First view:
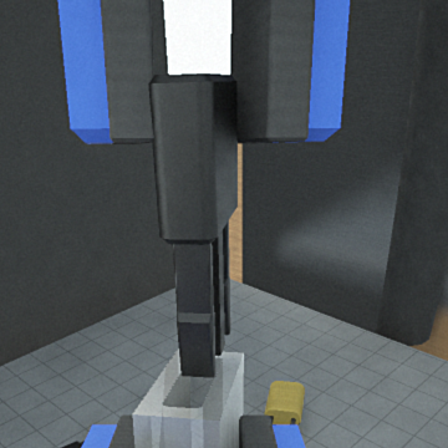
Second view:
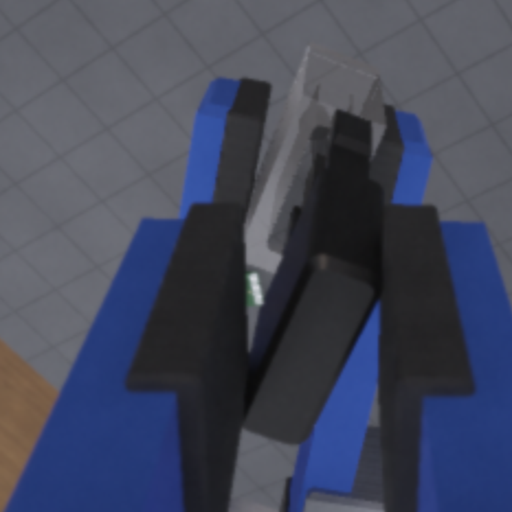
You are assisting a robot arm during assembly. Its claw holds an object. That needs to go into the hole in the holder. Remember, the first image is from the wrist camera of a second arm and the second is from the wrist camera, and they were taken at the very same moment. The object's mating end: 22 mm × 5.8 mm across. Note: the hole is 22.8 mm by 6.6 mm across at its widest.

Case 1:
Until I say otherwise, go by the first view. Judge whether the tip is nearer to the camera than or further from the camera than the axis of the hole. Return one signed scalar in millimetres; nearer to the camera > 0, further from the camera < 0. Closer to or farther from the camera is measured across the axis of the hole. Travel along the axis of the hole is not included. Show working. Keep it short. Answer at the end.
The first view: tip at (207, 351), hole at (195, 379)
The second view: tip at (329, 170), hole at (309, 195)
Let g be the gap along the axis, d the offset away from the first view's camera, and s the offset to the right in the first view
s ≈ 2.3 mm
In the first view it looks 5.1 mm out along the axis: 0.92 g + 0.39 d - 0.01 s = 5.1
In the second view it looks -4.0 mm out along the axis: 0.4 g - 0.91 d + 0.08 s = -4.0
Solving: g = 3.1 mm, d = 5.9 mm
Final answer: -5.9
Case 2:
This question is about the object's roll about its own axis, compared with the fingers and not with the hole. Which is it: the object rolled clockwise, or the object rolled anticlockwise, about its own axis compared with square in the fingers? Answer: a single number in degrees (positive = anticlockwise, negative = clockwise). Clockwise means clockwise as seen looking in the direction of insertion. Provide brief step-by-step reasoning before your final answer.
Across its tip, its midline runs from (192, 350) to (223, 352)
Square in the fingers, that would run from (192, 353) to (223, 349)
So it's rolled about 21° clockwise
Final answer: -21
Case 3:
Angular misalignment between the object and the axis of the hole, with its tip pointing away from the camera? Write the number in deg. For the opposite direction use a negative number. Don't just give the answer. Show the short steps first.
If it were straight, the object would be seen about 70° from end-on
It's seen about 64° from end-on
Its tail end leans 70 - 64 = 6° nearer to the camera, so its tip points further from the camera
Final answer: +6
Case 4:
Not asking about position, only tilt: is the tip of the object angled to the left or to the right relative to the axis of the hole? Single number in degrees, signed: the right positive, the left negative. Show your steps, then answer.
Tip at (207, 351)
30 mm back along its center line: (201, 181)
If it were straight, that would be at (205, 179)
The difference has a component of 4.7 px to the left
At about 6.19 px/mm, that's 4.7 / 6.19 = 0.8 mm
Its tail end leans asin(0.8 / 30) = 2° that way, so its tip points to the right
Final answer: +2
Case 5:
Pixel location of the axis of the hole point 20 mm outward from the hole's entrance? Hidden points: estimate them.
(193, 266)
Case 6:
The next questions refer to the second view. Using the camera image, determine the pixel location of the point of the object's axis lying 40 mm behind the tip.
(309, 333)
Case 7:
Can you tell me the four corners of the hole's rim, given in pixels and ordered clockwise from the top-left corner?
(315, 123), (356, 138), (302, 262), (264, 248)
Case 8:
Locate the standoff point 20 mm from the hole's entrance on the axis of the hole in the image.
(303, 253)
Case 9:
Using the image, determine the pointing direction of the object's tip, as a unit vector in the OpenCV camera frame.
[0.06, -0.44, 0.90]
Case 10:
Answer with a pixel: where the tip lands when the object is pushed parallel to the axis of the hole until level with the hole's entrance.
(330, 162)
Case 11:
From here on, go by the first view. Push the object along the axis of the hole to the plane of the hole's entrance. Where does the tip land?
(207, 366)
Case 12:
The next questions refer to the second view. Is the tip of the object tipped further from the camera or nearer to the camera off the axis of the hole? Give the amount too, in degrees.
Nearer, 6°
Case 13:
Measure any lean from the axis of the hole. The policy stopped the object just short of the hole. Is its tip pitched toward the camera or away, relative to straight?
Its tip is pitched toward the camera.
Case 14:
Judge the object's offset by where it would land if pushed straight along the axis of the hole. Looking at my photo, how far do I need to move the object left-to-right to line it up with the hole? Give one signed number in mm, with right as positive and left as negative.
-2.9 mm
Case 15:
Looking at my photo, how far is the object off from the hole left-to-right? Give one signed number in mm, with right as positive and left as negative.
+2.9 mm
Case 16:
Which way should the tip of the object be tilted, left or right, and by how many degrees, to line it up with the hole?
Left, 2 degrees
